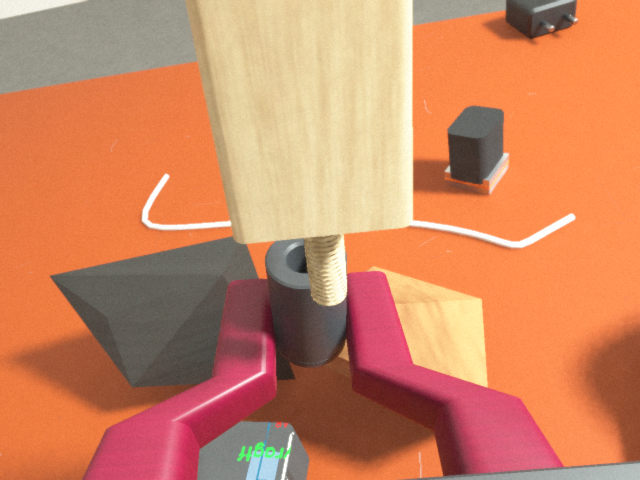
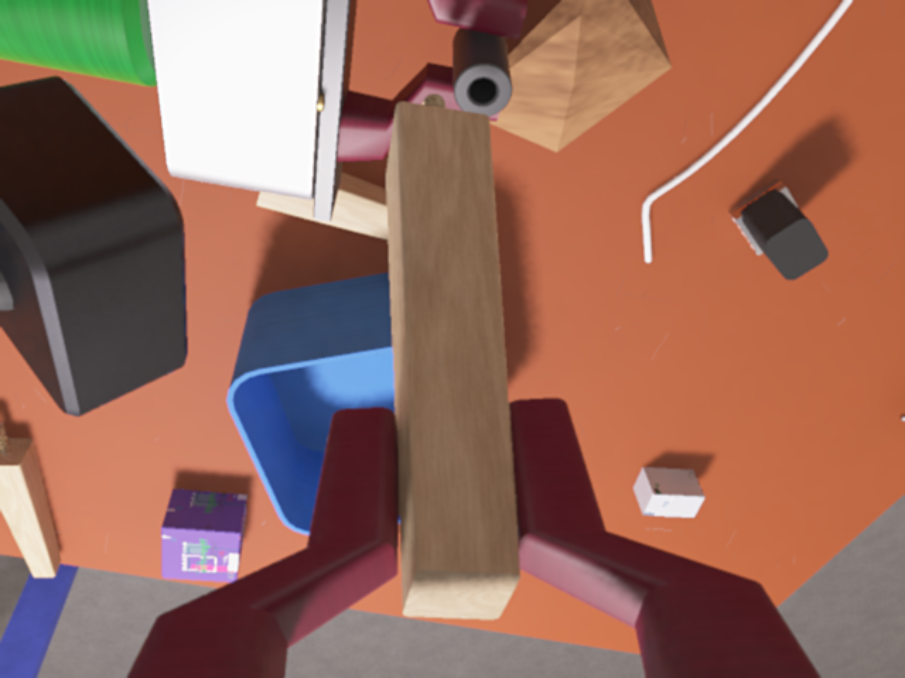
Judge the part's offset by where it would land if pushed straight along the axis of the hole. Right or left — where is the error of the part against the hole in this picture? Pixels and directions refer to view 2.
Left
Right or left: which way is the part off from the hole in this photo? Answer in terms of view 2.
It's off to the left.
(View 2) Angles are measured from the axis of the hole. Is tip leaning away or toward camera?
away
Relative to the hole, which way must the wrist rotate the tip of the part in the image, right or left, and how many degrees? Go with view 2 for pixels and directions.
Right, 1.7 degrees
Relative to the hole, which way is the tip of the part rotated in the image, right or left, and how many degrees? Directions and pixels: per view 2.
Left, 1.7 degrees
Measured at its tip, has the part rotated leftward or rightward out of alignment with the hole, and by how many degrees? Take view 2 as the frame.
Leftward, 1.7°
